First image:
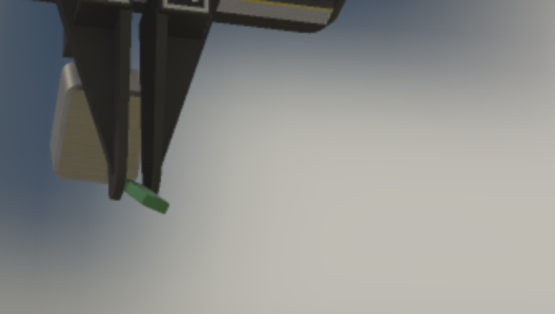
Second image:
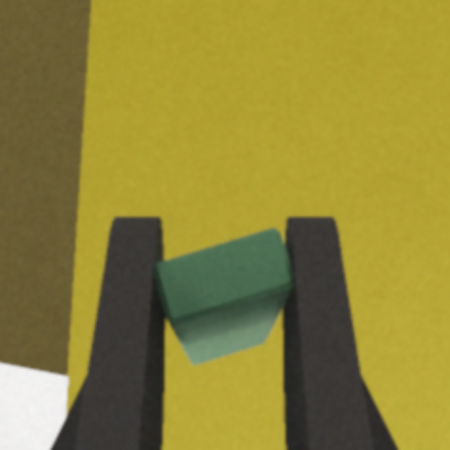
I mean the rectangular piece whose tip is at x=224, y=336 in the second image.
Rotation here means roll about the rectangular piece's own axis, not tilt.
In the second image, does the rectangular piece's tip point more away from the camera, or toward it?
Away

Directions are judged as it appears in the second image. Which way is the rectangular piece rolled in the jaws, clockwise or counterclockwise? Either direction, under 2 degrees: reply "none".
Counterclockwise
